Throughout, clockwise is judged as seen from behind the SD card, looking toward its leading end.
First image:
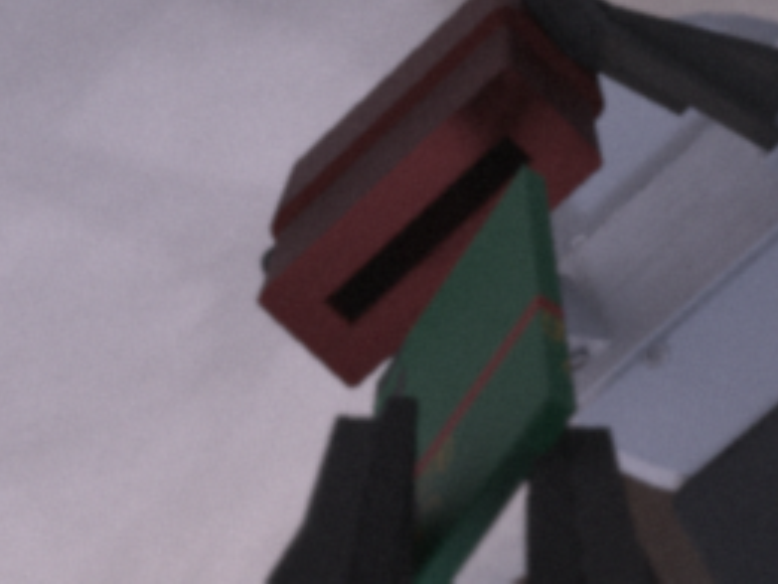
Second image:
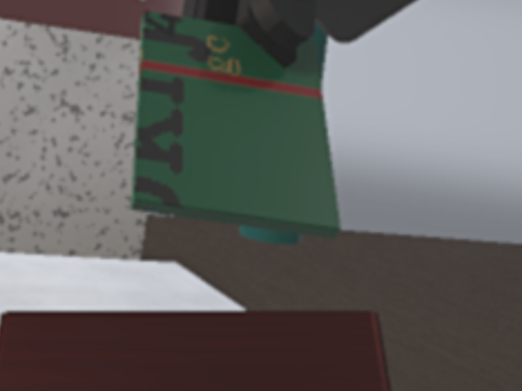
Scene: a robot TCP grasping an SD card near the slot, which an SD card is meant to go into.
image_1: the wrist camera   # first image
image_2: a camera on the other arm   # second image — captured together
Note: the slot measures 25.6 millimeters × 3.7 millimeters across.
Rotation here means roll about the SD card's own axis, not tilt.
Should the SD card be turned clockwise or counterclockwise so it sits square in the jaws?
Counterclockwise
